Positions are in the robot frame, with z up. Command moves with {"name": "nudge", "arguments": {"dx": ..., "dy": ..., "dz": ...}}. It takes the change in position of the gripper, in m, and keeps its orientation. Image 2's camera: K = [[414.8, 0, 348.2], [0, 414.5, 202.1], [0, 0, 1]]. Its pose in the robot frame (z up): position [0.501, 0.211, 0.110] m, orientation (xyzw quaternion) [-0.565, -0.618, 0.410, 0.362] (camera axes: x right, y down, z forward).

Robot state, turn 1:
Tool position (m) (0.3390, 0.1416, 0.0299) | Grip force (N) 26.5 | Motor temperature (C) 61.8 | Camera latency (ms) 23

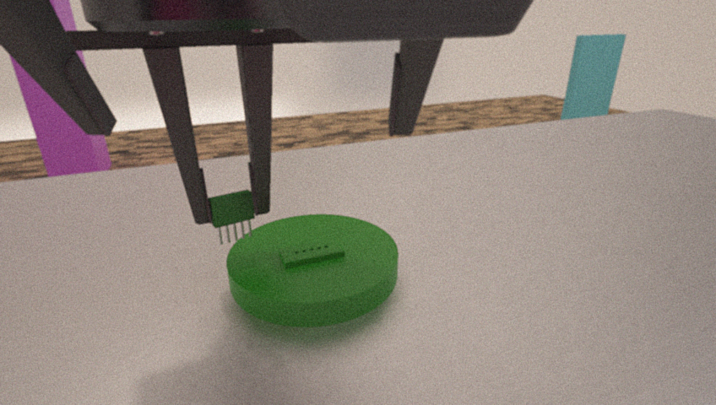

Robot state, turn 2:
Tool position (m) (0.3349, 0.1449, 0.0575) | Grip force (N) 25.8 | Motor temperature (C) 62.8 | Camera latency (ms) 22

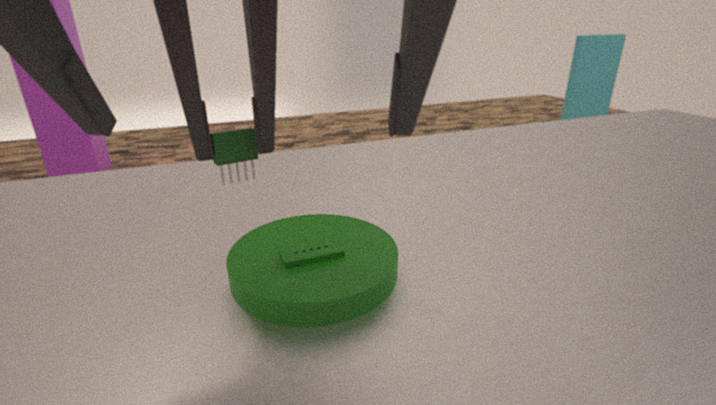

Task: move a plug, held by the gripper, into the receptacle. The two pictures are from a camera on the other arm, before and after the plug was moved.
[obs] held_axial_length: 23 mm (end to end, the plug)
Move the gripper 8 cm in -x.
{"name": "nudge", "arguments": {"dx": -0.0800, "dy": 0.0000, "dz": 0.0000}}
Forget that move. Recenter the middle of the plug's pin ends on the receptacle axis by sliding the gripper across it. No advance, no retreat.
{"name": "nudge", "arguments": {"dx": 0.0054, "dy": 0.0319, "dz": 0.0000}}
